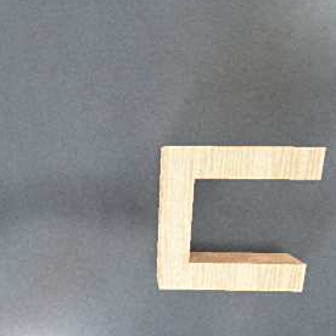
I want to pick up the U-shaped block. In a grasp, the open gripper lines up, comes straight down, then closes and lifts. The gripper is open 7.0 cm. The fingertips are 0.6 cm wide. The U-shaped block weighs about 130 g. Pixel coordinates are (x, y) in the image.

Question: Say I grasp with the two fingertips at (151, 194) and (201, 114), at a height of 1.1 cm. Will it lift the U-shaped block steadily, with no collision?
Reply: No.
